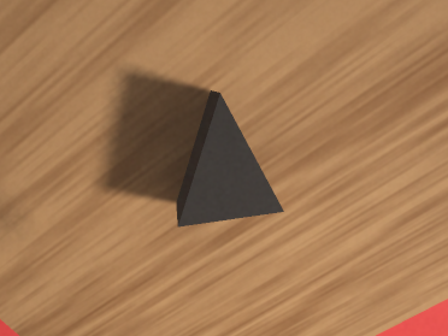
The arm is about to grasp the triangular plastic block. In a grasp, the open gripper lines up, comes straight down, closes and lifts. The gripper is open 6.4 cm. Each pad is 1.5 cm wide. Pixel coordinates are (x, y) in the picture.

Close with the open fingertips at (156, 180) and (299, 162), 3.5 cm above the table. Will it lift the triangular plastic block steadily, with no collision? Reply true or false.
false
